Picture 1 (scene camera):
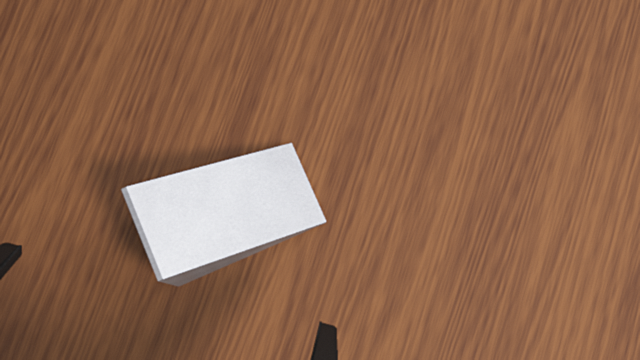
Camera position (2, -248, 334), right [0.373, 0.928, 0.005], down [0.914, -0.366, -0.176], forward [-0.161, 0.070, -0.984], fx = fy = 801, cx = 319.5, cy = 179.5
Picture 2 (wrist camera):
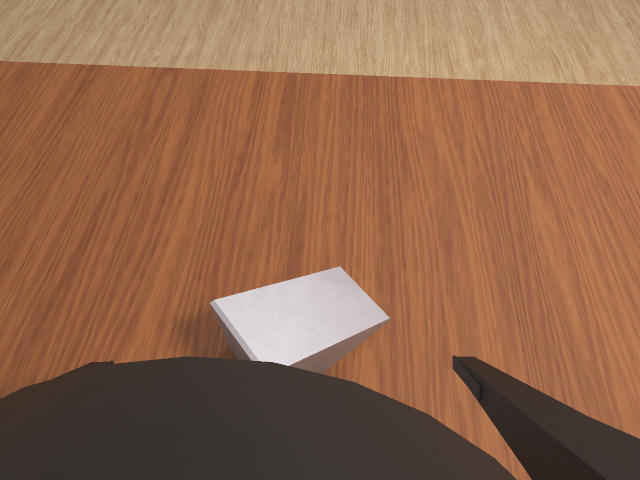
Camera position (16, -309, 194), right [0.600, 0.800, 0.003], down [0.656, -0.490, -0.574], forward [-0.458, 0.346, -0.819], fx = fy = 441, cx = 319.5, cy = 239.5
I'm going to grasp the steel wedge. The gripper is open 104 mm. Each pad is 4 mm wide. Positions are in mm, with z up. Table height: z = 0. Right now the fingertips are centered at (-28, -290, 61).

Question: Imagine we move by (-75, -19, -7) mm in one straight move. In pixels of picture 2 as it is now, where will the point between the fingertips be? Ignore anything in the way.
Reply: (134, 247)

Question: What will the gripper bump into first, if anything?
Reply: Nothing
